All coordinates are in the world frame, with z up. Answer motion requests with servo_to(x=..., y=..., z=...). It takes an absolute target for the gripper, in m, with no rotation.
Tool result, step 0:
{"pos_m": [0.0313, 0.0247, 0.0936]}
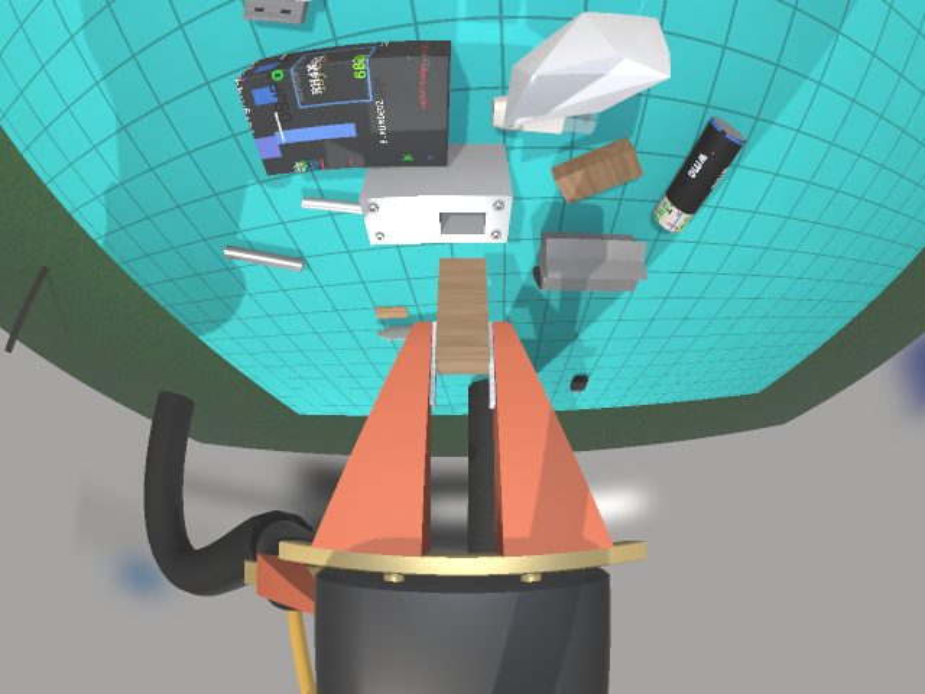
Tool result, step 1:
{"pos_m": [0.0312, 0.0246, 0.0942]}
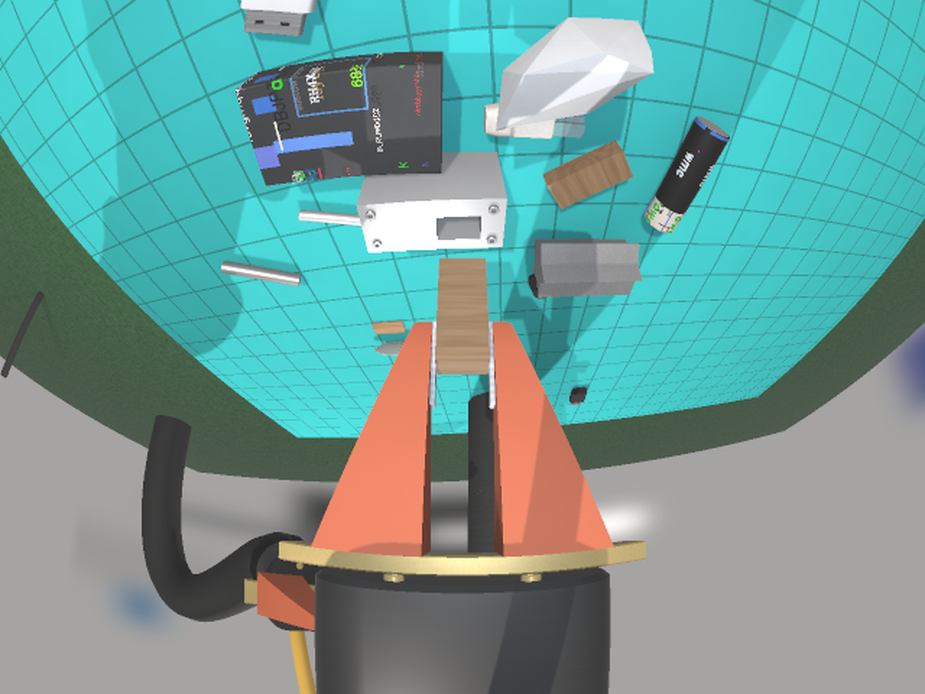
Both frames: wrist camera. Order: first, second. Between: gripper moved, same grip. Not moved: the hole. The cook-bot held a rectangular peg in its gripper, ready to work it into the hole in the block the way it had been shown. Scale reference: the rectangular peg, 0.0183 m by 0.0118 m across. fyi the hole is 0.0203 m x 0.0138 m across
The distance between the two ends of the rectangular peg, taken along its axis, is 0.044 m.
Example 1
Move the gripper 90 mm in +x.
servo_to(x=0.1212, y=0.0246, z=0.0942)
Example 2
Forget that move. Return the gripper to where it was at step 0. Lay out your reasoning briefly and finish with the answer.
Now at [0.0312, 0.0246, 0.0942]
Move by [0.0001, 0.0001, -0.0006]
x: 0.0312 + 0.0001 = 0.0313
y: 0.0246 + 0.0001 = 0.0247
z: 0.0942 - 0.0006 = 0.0936
Answer: servo_to(x=0.0313, y=0.0247, z=0.0936)
